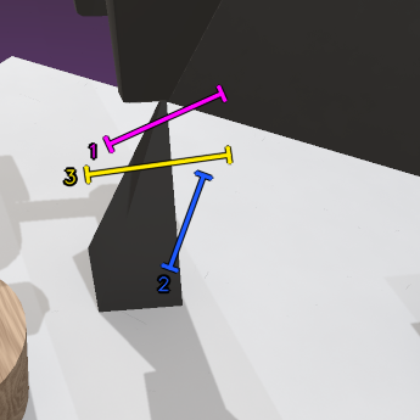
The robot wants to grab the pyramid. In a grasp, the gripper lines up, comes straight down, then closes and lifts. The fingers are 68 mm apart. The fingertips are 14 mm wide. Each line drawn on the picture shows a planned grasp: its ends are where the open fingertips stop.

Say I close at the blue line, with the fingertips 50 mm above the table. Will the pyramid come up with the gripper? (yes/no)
no
